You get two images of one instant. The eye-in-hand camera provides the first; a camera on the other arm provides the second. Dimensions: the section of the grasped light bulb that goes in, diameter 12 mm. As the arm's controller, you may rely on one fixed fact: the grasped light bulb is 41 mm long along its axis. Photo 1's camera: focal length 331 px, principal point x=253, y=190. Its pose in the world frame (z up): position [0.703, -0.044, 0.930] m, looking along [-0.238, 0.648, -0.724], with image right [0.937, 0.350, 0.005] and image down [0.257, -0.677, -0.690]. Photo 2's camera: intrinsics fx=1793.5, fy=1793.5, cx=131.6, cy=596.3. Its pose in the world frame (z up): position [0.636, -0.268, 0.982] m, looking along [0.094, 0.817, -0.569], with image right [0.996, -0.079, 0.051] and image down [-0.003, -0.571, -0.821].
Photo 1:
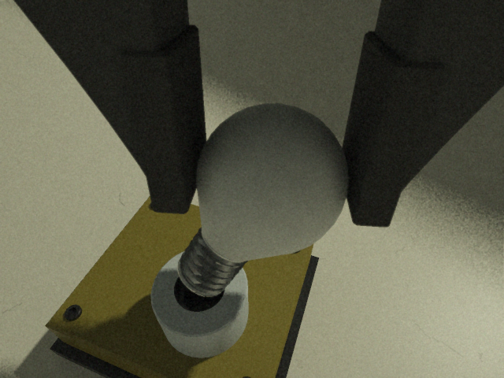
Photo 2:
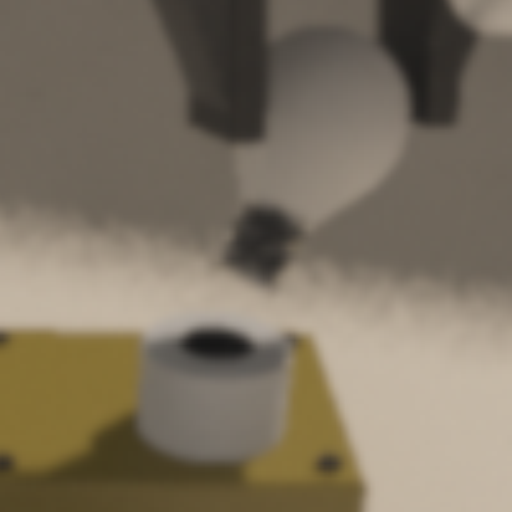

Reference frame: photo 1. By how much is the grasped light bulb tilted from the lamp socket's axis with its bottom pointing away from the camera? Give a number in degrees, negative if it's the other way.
-4
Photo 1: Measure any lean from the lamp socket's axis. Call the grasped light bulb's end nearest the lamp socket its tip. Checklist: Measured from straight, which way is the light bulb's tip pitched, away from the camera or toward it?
The tip is pitched 4° toward the camera.
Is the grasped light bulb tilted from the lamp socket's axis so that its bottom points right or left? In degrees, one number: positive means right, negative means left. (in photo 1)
-35
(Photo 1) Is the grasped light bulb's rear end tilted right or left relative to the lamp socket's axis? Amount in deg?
right, 35°
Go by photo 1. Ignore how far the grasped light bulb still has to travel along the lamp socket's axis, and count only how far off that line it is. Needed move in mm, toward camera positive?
-3.7 mm
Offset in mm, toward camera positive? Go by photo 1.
3.7 mm
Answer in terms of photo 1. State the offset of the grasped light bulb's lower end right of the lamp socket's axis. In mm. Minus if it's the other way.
1.0
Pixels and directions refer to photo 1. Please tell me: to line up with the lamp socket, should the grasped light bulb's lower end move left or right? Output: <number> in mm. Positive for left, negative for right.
1.0
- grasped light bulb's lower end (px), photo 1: x=201, y=274
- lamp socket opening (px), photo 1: x=199, y=286
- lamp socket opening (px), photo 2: x=217, y=343
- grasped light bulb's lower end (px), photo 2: x=244, y=281
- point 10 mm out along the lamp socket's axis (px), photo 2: x=221, y=285
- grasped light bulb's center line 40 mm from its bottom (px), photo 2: x=355, y=40
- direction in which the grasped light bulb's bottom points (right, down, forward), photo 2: [-0.42, 0.90, 0.10]
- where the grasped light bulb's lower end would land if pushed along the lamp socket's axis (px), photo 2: x=237, y=349
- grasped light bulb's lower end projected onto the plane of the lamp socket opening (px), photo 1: x=206, y=299
